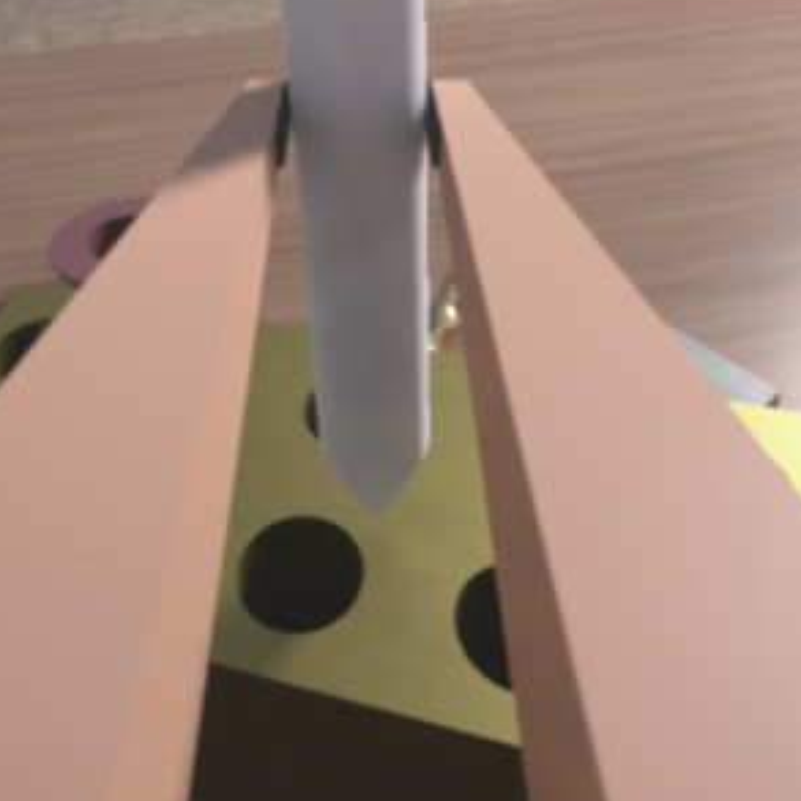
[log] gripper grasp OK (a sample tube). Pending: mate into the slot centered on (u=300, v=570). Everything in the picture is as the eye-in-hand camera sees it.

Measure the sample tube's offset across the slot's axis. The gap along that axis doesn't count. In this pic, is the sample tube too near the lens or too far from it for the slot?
Too far
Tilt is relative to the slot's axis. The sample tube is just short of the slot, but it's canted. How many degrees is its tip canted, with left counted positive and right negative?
-2.5°
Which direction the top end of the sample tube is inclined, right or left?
It is inclined to the left.
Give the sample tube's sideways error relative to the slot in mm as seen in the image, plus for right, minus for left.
+12.8 mm
